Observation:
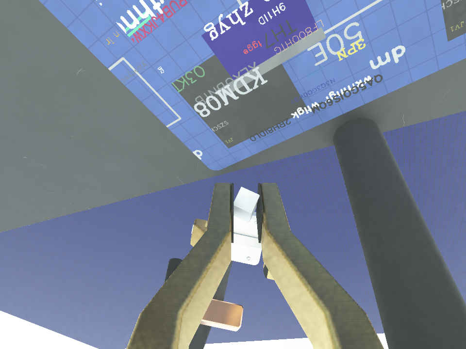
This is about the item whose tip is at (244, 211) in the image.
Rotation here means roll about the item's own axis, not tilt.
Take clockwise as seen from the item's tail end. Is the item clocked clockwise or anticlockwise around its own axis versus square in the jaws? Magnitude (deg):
25.4 degrees clockwise
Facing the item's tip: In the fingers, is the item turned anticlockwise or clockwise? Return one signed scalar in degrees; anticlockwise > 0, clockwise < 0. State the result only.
25.4
